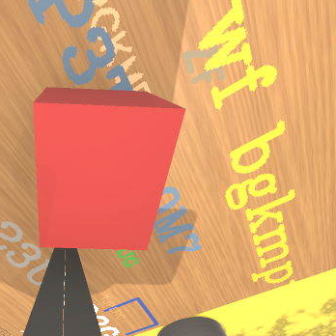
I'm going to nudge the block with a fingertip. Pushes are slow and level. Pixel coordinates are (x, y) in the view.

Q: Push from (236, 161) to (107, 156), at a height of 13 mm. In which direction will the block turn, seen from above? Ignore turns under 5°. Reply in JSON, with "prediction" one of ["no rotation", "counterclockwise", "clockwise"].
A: {"prediction": "no rotation"}
